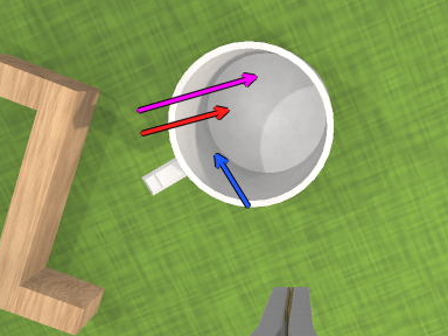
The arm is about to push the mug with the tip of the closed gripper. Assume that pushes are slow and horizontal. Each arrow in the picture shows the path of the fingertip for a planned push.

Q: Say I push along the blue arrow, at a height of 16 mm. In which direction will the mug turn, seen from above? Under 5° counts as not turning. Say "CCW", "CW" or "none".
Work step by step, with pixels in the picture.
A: The push goes from (248, 205) to (216, 155).
In the picture, it goes mostly up.
The center of mass is at (253, 122).
The push's line passes left of the center of mass.
Pushing up, left of the center of mass, turns it clockwise.
Answer: CW
